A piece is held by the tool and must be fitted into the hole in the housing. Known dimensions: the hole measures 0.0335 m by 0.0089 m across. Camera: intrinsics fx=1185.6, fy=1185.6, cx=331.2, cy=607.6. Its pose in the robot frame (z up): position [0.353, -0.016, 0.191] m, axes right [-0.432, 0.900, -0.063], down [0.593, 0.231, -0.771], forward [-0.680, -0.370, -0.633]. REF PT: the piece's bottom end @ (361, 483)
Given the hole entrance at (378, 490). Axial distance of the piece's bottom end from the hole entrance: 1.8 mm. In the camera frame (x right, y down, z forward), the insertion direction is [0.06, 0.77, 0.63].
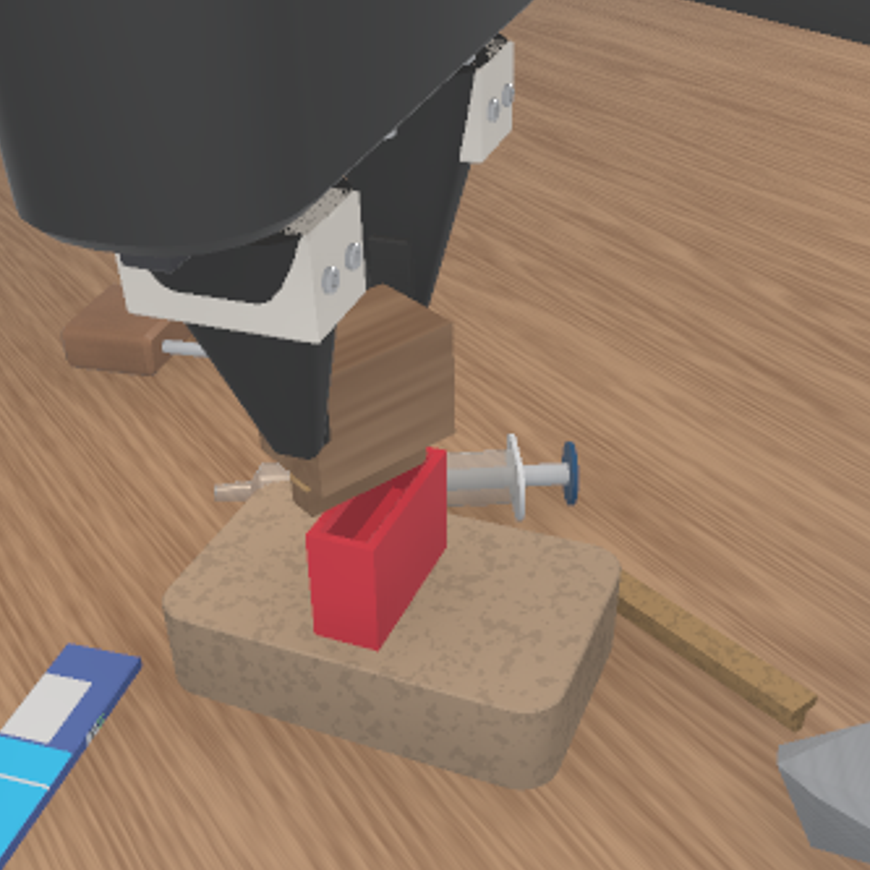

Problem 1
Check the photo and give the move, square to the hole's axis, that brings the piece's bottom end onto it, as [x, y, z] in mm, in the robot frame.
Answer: [-1.2, 3.4, 0.0]
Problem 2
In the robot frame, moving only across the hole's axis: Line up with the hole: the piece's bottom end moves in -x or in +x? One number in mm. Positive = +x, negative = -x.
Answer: -1.2
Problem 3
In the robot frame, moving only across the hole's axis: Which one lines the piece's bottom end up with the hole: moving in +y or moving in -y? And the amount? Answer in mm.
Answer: +y, 3.4 mm
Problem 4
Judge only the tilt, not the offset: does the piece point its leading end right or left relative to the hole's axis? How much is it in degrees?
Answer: Right, 1°
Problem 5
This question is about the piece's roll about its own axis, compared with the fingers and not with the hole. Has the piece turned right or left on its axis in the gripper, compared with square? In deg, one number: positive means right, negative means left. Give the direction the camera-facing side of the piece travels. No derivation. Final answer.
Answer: -30
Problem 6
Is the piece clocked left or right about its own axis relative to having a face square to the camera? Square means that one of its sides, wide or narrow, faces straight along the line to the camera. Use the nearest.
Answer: Right
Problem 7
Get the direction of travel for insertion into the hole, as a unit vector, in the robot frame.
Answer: [0.00, 0.00, -1.00]
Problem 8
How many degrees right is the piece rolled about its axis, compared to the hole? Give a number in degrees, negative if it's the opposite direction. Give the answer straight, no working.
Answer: -30
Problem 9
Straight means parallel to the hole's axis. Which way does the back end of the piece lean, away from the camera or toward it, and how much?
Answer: Toward the camera, 2 degrees.
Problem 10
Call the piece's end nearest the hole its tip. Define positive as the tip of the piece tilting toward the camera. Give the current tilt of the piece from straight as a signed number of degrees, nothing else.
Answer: -2
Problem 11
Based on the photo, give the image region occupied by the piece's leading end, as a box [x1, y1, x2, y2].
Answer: [297, 451, 423, 517]
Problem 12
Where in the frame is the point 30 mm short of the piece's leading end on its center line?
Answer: (350, 358)
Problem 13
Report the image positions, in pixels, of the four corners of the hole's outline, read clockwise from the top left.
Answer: (391, 447), (428, 454), (365, 539), (325, 530)
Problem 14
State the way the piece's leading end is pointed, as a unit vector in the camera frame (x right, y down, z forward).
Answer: [0.08, 0.74, 0.66]
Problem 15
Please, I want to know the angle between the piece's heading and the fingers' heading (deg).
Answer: 0°
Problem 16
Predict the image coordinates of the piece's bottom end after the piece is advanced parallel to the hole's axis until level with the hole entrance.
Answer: (361, 490)
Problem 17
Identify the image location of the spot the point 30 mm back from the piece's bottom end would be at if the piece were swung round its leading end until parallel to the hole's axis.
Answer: (354, 355)
